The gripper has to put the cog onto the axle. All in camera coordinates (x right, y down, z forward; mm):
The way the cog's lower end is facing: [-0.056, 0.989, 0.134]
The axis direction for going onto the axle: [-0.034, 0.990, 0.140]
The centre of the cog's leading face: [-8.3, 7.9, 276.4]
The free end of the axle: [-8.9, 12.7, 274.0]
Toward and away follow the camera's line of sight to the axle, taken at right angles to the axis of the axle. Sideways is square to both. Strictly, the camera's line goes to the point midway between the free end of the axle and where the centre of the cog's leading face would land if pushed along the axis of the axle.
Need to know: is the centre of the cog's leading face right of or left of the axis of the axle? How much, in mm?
Right, 1 mm
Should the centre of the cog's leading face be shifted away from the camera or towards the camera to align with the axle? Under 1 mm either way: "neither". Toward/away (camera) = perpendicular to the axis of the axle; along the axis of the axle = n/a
Towards
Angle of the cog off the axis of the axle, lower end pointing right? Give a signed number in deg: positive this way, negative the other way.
-1
